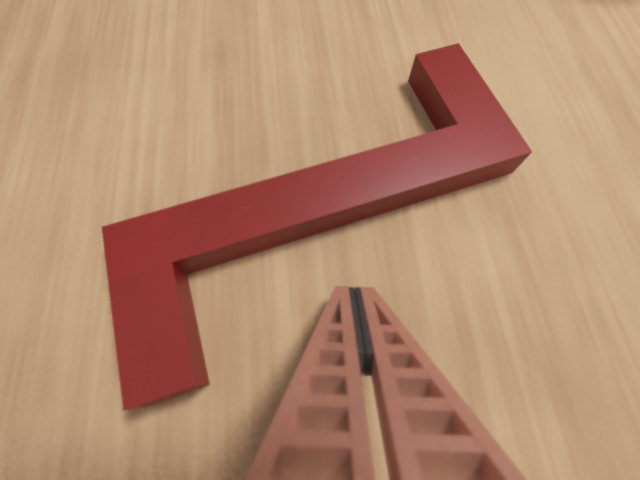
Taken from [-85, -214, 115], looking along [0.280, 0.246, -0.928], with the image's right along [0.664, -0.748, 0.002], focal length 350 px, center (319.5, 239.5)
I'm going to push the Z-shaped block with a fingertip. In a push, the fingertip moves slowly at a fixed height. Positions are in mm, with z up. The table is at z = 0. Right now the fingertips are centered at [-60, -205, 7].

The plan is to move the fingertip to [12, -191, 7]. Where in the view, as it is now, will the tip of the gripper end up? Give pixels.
[445, 132]

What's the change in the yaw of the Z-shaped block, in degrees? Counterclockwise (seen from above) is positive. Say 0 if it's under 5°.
14
